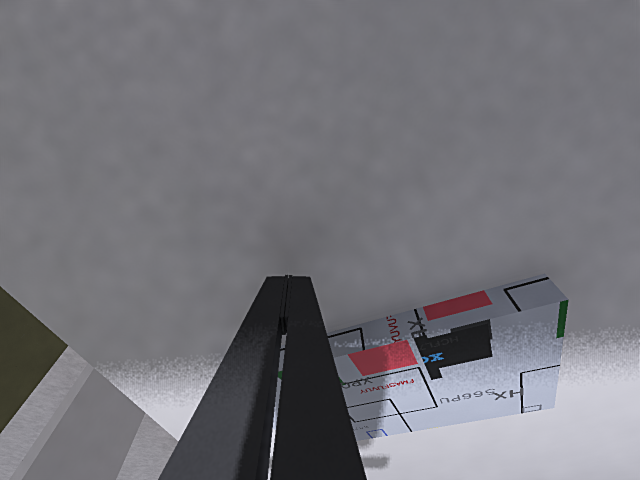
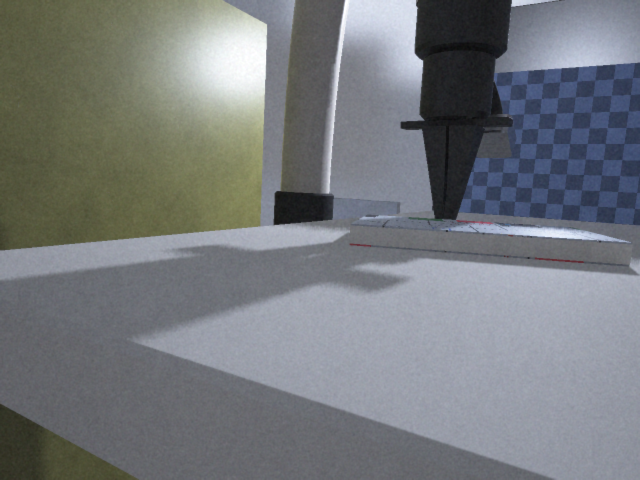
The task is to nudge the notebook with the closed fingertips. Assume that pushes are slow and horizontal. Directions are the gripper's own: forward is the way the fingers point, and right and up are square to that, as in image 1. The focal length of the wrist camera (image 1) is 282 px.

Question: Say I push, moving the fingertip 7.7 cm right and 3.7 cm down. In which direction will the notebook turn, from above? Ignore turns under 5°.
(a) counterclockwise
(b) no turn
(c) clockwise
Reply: c

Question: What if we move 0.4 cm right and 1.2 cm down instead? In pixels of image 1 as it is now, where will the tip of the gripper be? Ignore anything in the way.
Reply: [302, 306]
